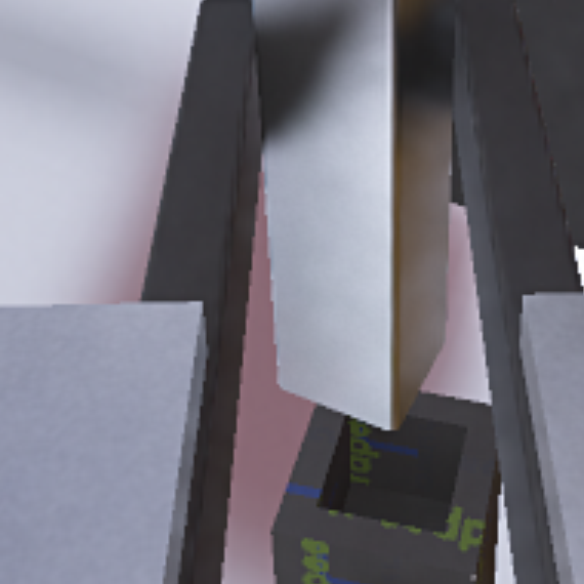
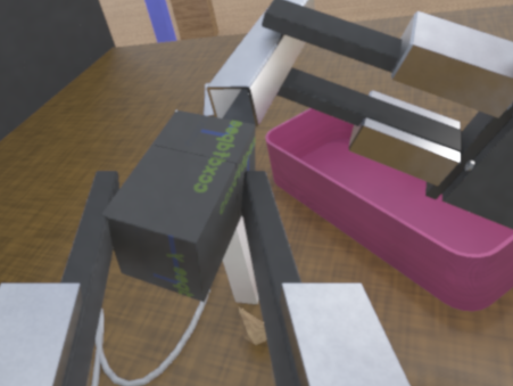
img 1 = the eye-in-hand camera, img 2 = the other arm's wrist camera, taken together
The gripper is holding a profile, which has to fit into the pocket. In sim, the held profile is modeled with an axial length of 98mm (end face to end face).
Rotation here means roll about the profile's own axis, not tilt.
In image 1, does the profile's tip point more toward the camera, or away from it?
Away

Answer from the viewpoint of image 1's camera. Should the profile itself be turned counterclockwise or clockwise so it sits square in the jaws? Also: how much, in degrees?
26° counterclockwise
